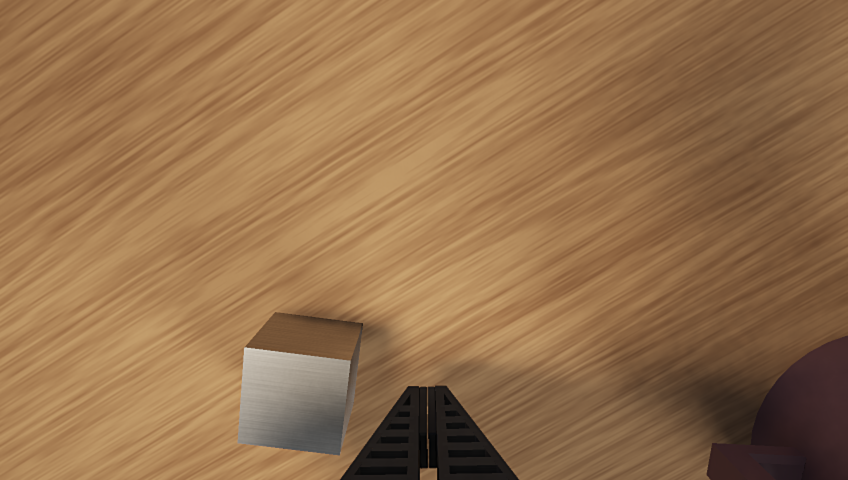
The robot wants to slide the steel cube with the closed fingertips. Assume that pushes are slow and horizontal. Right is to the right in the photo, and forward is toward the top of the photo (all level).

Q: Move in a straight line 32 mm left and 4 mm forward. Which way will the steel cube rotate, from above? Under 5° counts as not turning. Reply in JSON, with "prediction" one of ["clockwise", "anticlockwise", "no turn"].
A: {"prediction": "no turn"}
